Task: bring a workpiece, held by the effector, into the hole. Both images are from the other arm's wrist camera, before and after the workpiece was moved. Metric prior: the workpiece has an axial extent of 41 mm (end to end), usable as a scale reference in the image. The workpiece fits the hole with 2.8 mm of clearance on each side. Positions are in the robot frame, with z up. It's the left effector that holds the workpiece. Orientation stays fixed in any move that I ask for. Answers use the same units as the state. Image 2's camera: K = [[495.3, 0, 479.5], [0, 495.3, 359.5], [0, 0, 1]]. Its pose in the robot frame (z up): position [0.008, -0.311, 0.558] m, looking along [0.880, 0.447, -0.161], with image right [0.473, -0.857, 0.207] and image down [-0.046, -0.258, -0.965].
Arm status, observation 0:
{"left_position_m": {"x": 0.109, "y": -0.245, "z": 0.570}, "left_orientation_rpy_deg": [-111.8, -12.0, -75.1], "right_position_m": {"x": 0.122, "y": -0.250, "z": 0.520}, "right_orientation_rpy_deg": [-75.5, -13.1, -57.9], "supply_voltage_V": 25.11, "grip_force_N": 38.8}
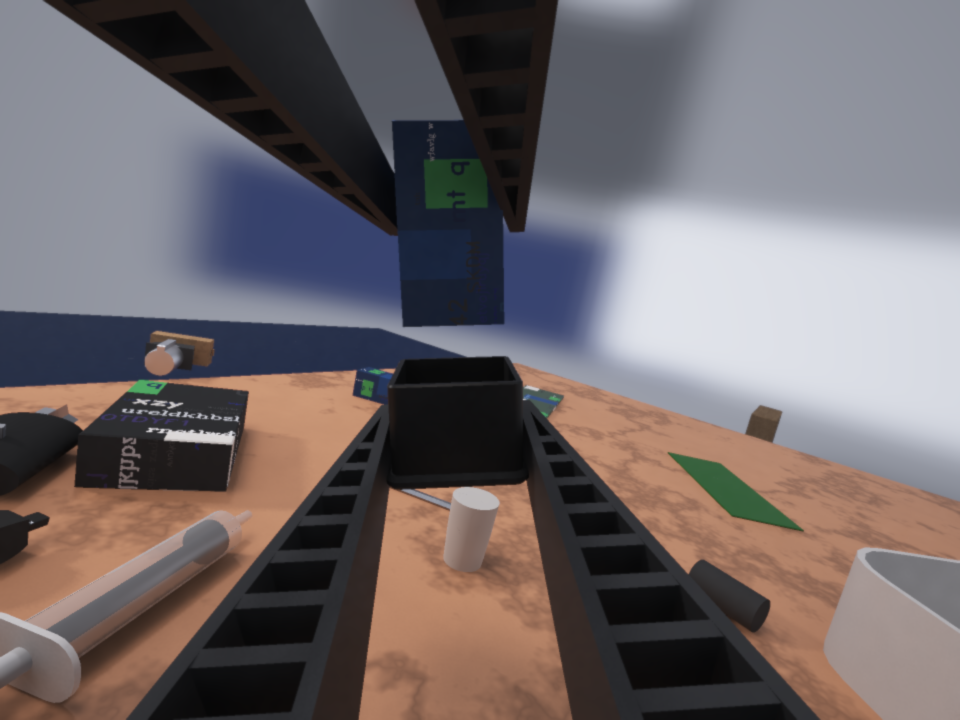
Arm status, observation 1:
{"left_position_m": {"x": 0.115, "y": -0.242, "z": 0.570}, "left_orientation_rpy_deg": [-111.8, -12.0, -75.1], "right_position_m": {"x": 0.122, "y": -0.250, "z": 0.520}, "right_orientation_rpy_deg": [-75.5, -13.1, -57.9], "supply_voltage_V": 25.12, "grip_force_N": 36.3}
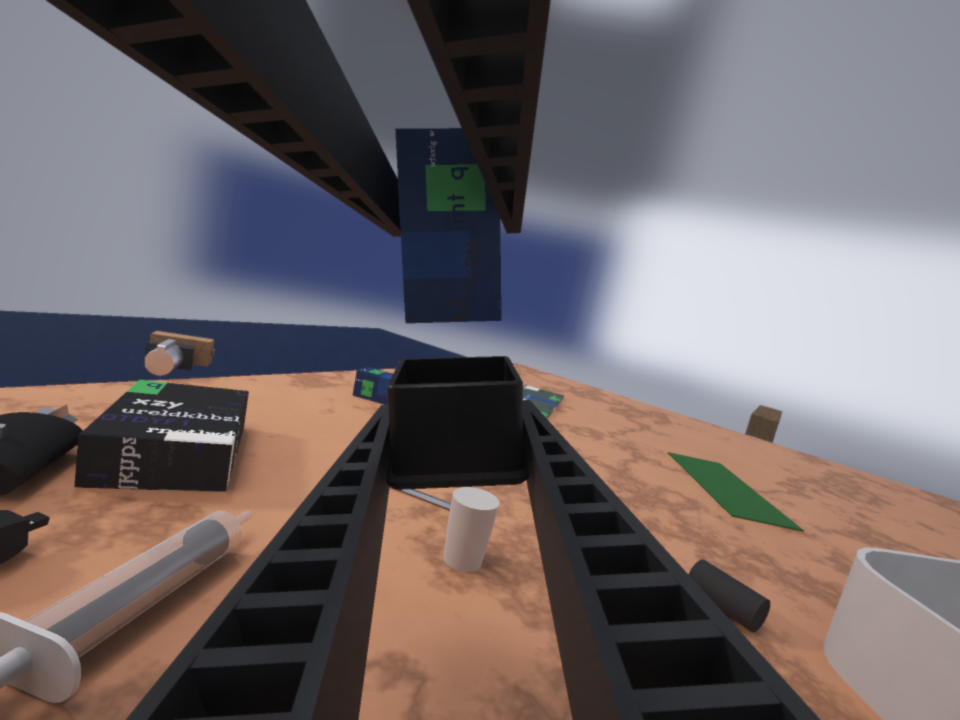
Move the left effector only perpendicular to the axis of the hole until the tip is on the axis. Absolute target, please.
{"x": 0.114, "y": -0.243, "z": 0.570}
